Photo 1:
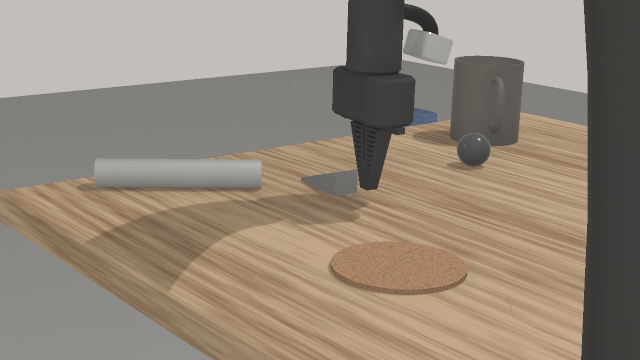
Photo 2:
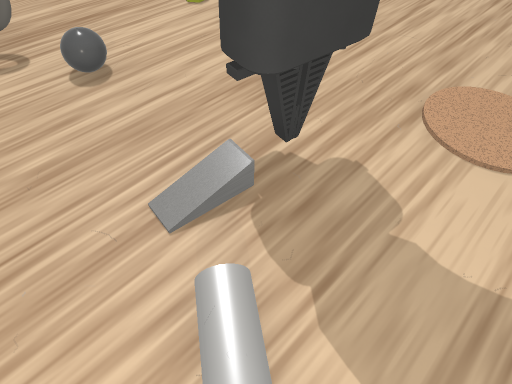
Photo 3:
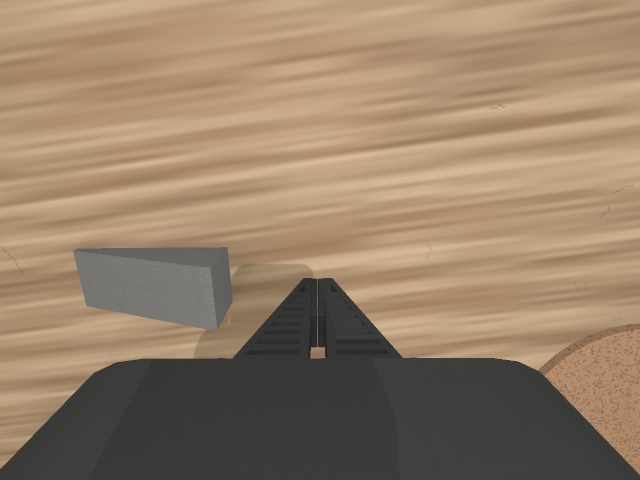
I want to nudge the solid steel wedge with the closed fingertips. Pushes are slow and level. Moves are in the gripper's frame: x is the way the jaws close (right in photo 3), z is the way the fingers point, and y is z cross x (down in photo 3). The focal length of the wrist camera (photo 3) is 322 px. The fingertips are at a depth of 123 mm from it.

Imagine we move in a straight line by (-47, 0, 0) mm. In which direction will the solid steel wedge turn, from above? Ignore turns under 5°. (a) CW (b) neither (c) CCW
b

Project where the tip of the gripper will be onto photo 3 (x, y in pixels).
(193, 291)

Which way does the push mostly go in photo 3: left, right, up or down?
left

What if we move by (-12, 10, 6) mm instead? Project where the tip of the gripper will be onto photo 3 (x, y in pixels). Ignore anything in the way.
(288, 307)

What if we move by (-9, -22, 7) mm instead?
(294, 231)
